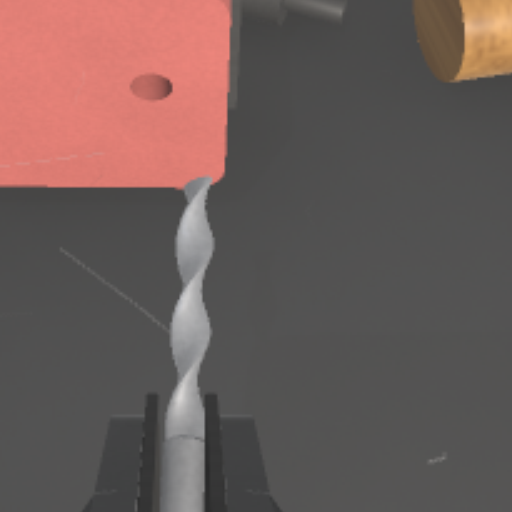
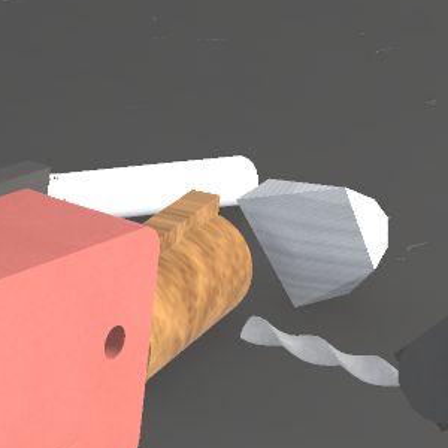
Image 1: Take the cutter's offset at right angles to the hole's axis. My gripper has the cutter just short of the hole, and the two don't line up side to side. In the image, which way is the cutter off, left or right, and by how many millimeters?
Right, 6.2 mm
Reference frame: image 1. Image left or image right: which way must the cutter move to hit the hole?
Image left
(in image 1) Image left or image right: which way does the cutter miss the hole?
Image right
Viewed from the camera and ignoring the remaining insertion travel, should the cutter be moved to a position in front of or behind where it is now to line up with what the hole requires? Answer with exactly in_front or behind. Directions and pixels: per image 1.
behind
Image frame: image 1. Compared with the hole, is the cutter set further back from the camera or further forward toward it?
Further forward
